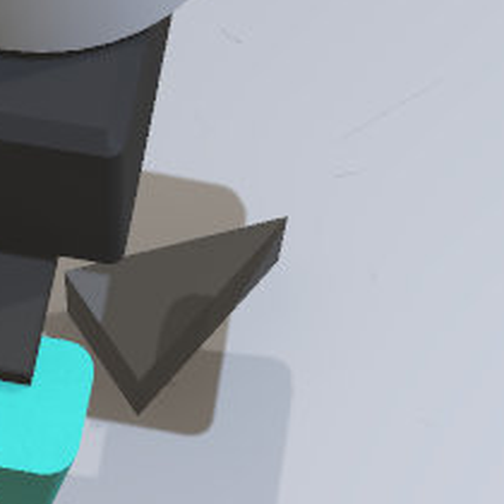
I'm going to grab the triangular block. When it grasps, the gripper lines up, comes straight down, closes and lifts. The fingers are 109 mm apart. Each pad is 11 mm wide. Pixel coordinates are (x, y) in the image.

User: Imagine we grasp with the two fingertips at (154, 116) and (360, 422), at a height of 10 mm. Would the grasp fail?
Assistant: No
